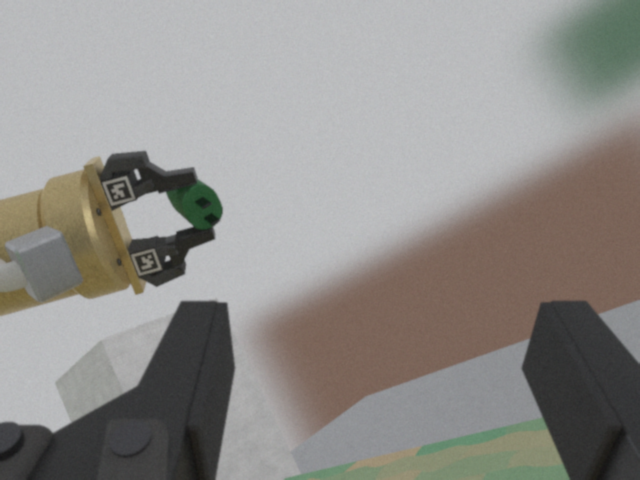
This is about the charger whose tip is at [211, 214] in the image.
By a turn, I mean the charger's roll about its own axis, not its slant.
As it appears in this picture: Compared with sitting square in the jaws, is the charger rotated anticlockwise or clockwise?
anticlockwise
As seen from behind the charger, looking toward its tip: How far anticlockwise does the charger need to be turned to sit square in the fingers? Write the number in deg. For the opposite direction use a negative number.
11
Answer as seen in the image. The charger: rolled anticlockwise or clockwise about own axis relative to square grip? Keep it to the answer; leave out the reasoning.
anticlockwise
